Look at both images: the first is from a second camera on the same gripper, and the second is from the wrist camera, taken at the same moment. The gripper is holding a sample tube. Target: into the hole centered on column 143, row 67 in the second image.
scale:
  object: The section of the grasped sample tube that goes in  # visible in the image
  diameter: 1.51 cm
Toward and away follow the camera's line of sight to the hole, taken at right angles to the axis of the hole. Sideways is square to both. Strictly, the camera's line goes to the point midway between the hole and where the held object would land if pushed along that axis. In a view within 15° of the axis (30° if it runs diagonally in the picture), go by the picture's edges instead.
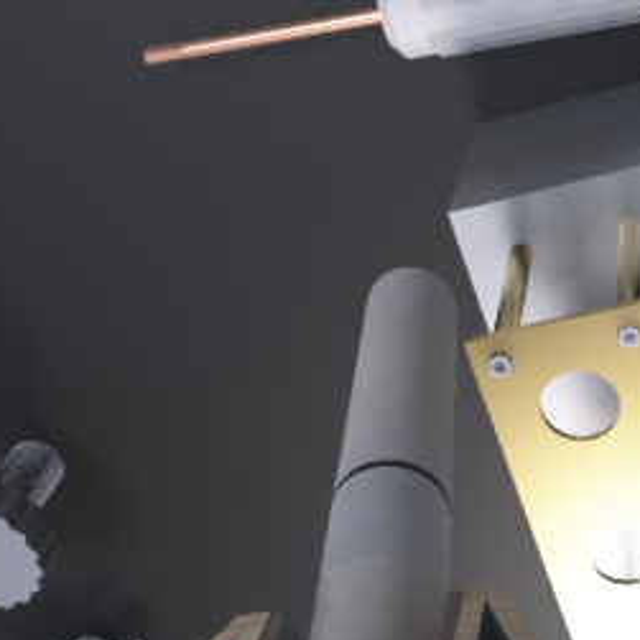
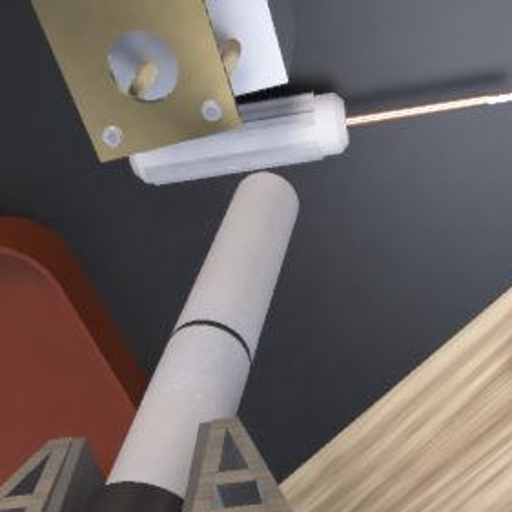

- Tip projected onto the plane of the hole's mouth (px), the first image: (422, 277)
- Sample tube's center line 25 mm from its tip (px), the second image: (247, 254)
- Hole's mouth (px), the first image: (580, 406)
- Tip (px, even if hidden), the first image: (412, 307)
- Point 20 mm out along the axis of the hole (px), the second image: (126, 98)
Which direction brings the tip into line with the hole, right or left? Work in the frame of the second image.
Left
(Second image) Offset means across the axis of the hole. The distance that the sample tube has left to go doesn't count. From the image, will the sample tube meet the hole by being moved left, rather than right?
Yes
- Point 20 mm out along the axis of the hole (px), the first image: (576, 464)
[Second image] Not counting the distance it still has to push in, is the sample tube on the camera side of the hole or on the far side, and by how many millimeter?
On the far side, 14 mm.
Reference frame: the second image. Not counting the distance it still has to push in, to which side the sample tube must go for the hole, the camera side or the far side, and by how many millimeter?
To the camera side, 14 mm.
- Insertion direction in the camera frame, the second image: [0.02, -0.65, 0.76]
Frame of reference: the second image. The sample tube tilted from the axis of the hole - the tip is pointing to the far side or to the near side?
Near side
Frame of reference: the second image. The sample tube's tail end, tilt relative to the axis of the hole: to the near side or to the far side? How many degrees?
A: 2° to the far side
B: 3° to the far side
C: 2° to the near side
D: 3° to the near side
B
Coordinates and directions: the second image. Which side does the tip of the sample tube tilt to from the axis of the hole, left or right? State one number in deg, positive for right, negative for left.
5
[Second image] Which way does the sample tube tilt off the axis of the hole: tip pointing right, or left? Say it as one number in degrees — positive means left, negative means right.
-5
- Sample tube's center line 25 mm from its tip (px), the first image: (405, 376)
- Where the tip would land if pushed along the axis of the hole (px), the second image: (270, 180)
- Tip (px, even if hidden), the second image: (267, 201)
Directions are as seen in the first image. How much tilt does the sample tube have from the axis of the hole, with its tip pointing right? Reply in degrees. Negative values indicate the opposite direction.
-6
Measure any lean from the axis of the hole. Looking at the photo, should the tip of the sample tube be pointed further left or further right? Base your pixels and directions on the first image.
It should be pointed further right.
